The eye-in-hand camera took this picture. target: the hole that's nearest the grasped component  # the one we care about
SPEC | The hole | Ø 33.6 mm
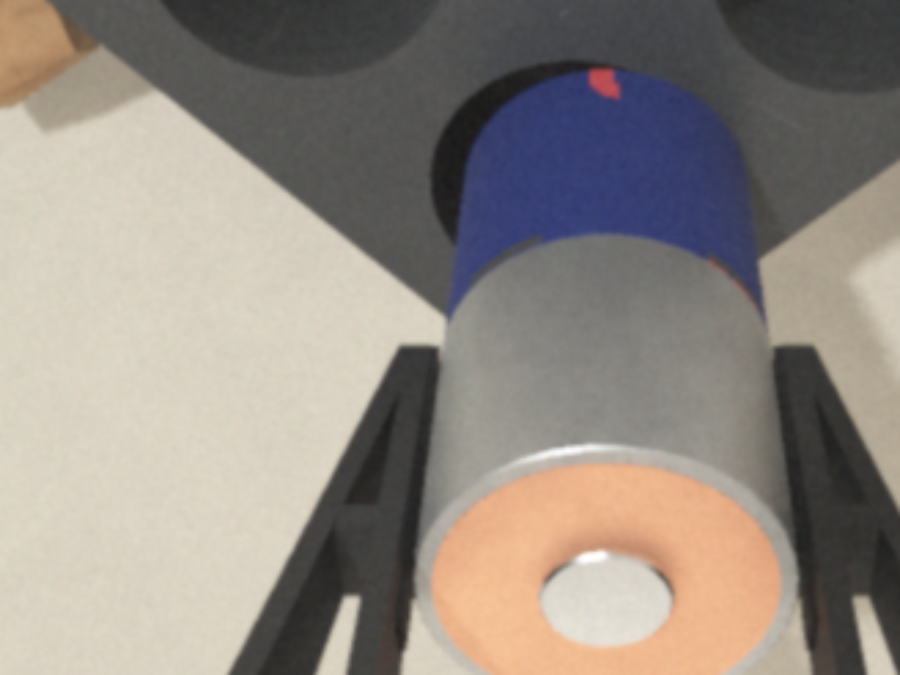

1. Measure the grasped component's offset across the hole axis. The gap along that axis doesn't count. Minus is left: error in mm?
3.8 mm
